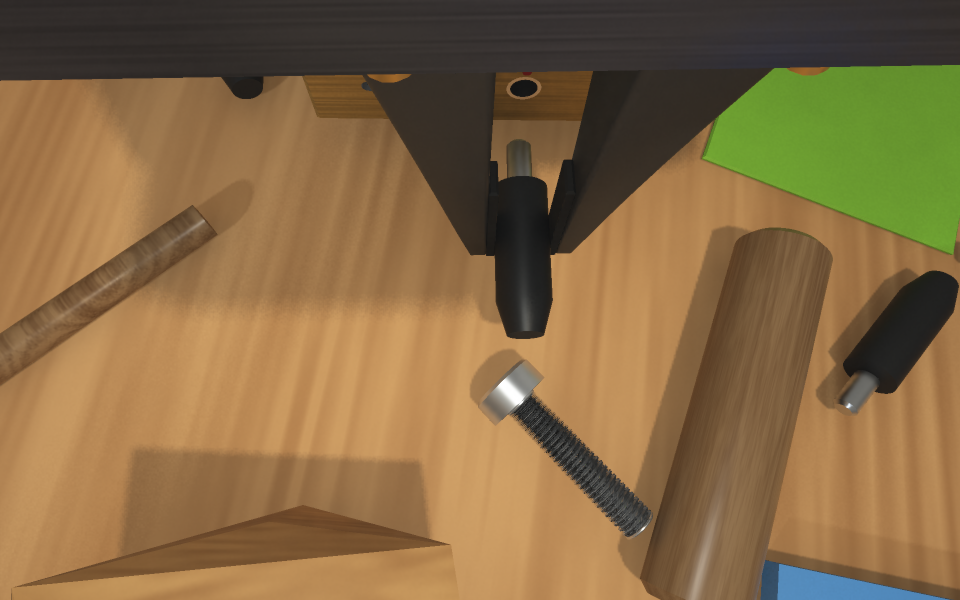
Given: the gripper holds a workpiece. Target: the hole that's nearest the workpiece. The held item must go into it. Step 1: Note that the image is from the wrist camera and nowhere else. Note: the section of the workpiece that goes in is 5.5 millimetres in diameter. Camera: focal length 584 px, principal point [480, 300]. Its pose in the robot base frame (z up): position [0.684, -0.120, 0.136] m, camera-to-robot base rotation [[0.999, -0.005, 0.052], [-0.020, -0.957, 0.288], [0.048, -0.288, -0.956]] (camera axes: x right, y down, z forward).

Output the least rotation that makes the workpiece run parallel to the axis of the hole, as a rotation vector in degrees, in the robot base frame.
[-1, 0, 0]
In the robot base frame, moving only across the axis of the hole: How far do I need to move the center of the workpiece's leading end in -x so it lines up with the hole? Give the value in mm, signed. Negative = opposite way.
-1.6
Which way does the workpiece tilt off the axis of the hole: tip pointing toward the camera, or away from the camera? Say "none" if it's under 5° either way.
none
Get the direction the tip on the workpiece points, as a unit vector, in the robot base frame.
[0.00, 1.00, 0.02]
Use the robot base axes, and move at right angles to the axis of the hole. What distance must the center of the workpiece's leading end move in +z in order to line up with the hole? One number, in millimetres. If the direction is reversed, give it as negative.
1.2
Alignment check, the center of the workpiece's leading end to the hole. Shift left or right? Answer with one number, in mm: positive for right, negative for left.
1.8
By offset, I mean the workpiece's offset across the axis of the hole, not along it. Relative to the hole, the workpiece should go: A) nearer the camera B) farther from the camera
A
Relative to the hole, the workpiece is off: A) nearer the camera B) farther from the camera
B
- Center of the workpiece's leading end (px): [518, 143]
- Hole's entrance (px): [523, 88]
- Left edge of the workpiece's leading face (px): [509, 144]
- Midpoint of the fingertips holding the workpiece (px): [519, 241]
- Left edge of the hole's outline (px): [510, 89]
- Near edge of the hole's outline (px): [523, 79]
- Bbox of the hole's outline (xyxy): [510, 79, 537, 96]
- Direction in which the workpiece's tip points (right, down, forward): [-0.01, -0.96, 0.27]
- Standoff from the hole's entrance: 13.5 mm
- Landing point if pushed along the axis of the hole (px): [516, 91]
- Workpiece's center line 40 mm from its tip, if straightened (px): [526, 317]
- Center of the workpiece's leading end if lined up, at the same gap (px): [526, 140]
